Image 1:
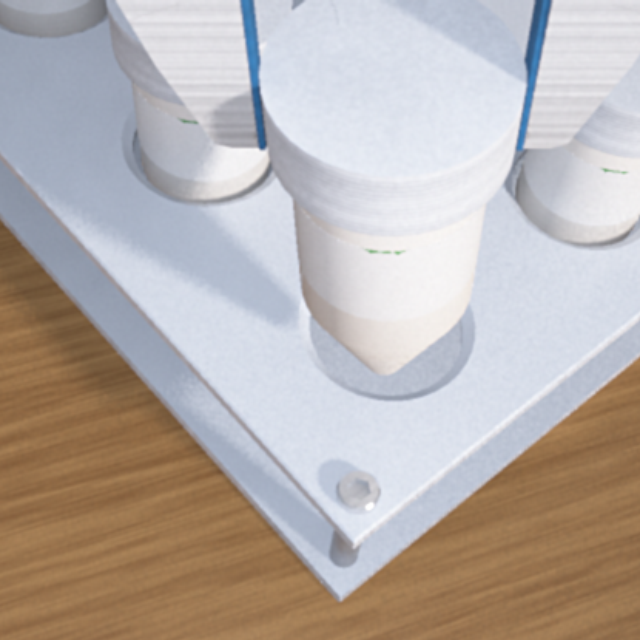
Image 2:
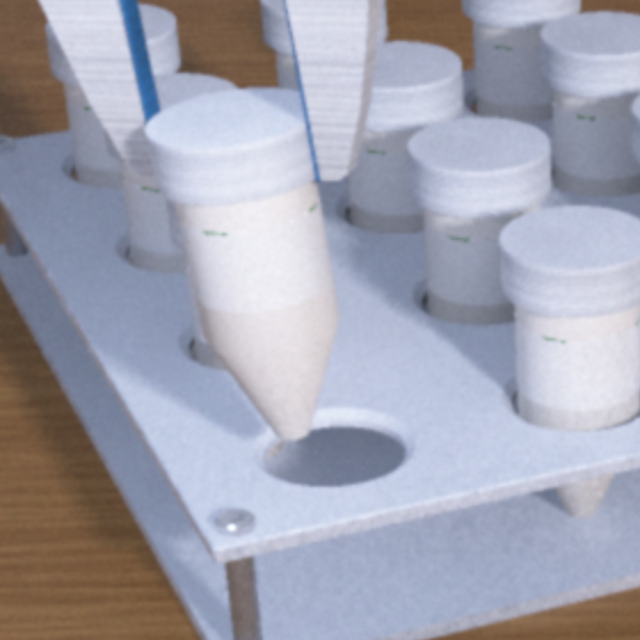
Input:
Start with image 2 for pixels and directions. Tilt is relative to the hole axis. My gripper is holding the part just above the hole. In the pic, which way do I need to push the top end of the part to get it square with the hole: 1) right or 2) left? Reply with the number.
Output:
1
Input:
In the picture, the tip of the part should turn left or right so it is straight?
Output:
left
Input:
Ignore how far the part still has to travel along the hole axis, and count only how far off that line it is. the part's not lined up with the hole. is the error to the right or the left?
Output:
to the left
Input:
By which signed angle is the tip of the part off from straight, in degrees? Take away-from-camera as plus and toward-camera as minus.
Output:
-2°
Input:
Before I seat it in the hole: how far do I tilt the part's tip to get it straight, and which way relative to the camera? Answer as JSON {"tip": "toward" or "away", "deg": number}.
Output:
{"tip": "away", "deg": 2}
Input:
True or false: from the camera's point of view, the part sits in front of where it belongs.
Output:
True
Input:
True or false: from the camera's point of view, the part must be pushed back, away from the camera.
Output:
True
